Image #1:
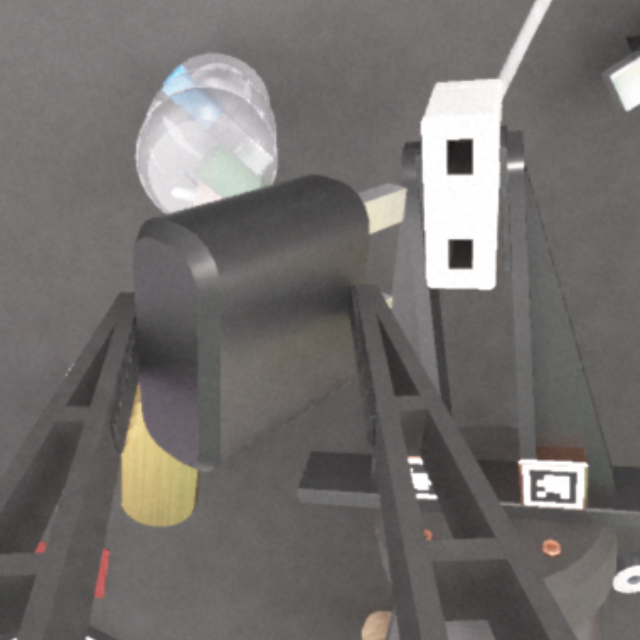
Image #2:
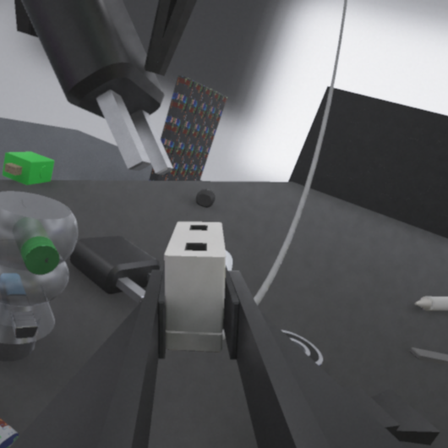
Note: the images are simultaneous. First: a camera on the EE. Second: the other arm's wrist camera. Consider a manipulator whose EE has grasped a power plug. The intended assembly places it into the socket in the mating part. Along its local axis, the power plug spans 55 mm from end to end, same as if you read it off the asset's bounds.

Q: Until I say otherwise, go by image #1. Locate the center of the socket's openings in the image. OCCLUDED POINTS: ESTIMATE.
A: (460, 208)

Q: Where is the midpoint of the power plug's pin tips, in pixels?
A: (390, 255)

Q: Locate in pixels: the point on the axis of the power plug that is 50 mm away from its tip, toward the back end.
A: (191, 346)

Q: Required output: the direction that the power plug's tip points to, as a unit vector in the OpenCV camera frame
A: [0.68, -0.31, 0.67]

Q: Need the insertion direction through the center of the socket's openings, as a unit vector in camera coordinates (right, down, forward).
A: [0.27, -0.53, 0.80]

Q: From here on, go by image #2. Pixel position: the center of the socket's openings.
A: (197, 236)

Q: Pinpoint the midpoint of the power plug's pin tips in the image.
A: (154, 170)

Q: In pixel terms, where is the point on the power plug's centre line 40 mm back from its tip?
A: (91, 29)

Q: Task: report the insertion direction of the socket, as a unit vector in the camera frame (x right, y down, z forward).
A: [0.00, 0.96, 0.29]

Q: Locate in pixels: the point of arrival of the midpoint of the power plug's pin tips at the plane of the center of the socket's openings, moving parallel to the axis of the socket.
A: (155, 236)

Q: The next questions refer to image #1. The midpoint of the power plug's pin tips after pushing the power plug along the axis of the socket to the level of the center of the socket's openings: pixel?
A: (403, 215)

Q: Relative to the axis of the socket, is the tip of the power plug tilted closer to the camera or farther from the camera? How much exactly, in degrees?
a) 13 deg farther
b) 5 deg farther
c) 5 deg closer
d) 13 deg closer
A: b

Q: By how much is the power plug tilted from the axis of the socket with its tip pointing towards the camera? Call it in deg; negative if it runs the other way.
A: -5

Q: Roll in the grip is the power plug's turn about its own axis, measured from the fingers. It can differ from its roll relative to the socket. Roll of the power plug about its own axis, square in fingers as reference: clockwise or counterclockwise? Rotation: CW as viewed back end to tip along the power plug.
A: Clockwise

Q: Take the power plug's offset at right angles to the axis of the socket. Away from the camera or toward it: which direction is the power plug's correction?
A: Toward the camera.

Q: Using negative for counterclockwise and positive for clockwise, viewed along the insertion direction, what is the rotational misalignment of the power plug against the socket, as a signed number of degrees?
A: +7°

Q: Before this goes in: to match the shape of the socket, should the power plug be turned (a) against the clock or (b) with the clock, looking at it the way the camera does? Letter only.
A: a

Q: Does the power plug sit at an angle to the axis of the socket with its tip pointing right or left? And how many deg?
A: Right, 27 deg

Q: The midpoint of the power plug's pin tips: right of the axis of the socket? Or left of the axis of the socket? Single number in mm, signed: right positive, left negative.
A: -11.1

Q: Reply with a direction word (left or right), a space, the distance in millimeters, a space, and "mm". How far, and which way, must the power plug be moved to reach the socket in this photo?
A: right 11.1 mm

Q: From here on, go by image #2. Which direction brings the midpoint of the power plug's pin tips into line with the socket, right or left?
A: Right

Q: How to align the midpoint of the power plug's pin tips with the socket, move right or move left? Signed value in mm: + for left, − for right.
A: -12.0
